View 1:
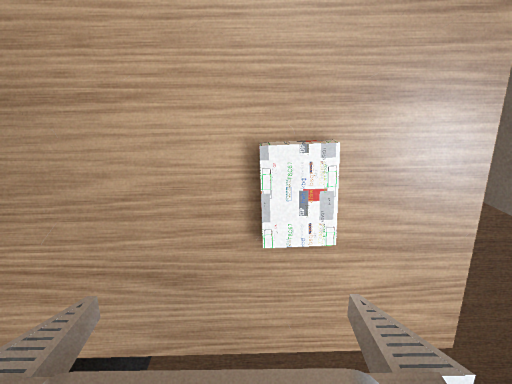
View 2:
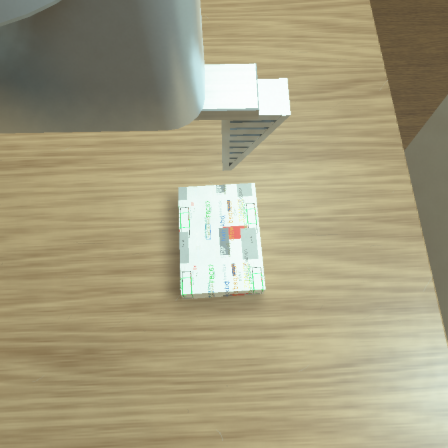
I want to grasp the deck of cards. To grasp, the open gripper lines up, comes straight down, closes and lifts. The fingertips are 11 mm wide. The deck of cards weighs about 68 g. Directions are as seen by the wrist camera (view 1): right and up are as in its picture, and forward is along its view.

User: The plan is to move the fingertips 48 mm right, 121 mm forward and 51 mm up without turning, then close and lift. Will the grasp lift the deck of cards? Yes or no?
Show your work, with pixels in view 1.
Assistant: Open fingertips: (233, 189) and (365, 189)
Their height above the table: 10 mm
Way in: clear.
The fingers overlap it by 7 mm from their tips.
Width at the pads: 60 mm
Once gripped, the pads press on it head-on.
Weight: about 68 g
Center of mass: (298, 194), 5 mm horizontally from the middle of where it's gripped
The pads can hold that.
Answer: Yes
